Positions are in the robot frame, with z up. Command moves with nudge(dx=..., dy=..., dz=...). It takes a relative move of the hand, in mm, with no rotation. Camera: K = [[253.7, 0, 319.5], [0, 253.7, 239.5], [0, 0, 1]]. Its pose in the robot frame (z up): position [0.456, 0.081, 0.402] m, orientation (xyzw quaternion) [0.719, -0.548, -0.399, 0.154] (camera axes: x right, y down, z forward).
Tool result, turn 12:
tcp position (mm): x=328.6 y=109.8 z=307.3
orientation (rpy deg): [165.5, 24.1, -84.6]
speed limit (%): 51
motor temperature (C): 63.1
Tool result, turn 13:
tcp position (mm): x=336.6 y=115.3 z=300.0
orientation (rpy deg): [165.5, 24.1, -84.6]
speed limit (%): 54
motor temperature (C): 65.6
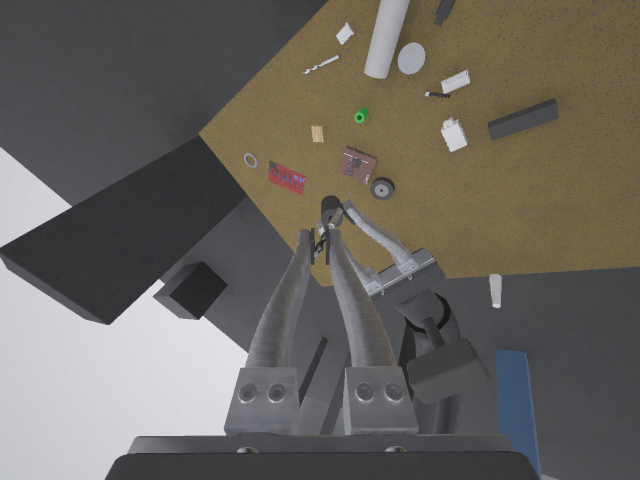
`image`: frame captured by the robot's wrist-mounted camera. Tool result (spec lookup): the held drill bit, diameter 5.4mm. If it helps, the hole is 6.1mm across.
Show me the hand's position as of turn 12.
x=328.6 y=109.8 z=307.3
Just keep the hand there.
nudge(dx=0.0, dy=0.0, dz=0.0)
